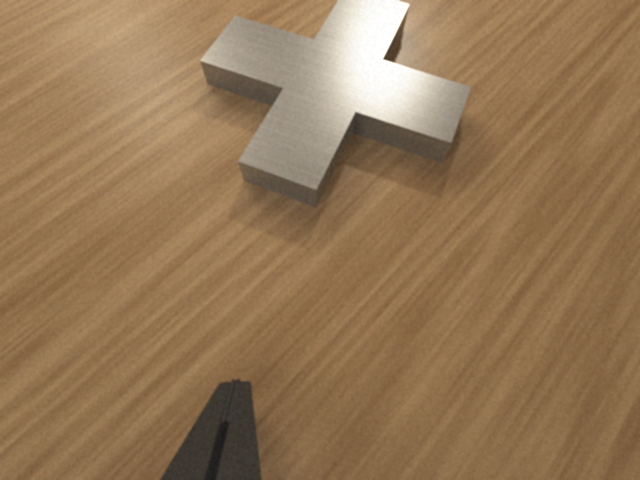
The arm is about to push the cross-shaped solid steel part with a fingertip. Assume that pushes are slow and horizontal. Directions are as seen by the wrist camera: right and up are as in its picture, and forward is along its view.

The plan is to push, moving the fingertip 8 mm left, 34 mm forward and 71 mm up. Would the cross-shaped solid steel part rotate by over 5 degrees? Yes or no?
Yes

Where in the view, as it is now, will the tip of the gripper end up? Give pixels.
(233, 138)
